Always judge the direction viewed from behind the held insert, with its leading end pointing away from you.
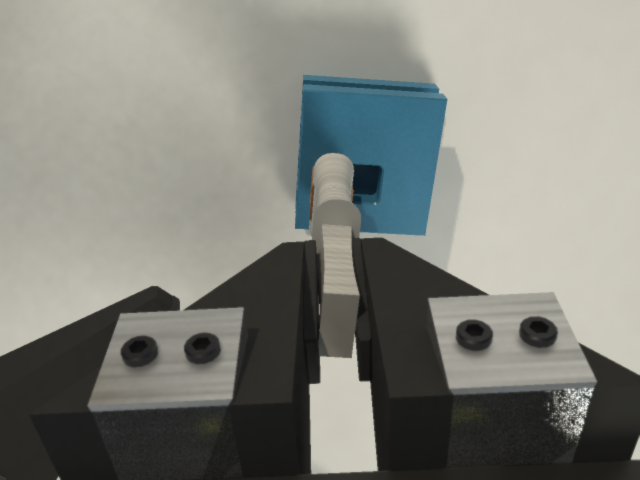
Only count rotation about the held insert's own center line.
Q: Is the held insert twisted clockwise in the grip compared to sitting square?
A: yes
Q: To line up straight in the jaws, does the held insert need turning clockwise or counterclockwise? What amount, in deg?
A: counterclockwise, 7.8°
